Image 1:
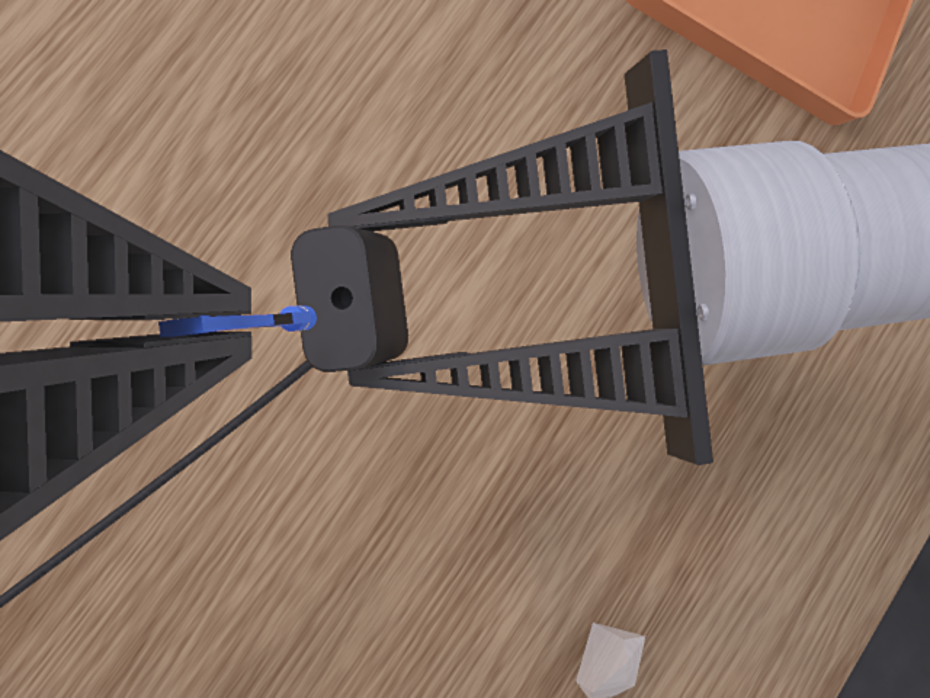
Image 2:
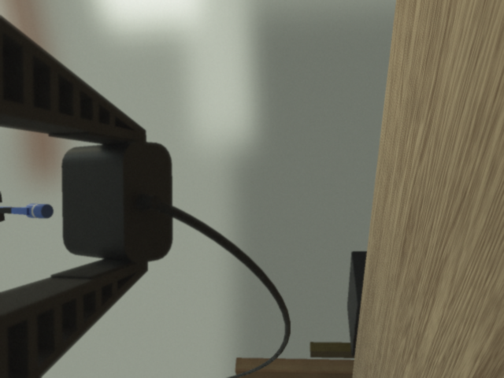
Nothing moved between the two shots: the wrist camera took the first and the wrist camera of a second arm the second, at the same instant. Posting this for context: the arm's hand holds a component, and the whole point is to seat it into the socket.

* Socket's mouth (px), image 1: (341, 298)
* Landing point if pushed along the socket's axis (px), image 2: (84, 213)
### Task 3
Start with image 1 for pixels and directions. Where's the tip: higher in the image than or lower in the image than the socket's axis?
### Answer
Lower
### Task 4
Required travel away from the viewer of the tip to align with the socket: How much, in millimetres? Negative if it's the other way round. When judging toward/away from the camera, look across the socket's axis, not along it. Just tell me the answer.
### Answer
-1.1
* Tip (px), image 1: (305, 317)
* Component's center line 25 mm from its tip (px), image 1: (269, 320)
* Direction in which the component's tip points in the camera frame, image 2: [0.86, 0.00, -0.51]
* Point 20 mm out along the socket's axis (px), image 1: (315, 298)
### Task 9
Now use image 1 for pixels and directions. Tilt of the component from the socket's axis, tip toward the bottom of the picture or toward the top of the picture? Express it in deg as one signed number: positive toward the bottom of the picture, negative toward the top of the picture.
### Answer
0
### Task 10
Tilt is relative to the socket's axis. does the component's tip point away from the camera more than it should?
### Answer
yes
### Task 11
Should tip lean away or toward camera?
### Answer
toward
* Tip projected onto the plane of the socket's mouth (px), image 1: (339, 315)
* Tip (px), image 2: (47, 211)
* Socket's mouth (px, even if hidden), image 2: (80, 200)
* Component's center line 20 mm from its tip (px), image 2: (18, 210)
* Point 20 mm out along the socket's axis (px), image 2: (50, 200)
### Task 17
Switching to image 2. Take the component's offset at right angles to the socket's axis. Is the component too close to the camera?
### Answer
No.
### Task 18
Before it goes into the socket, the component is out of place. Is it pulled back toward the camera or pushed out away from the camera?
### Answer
Pushed out
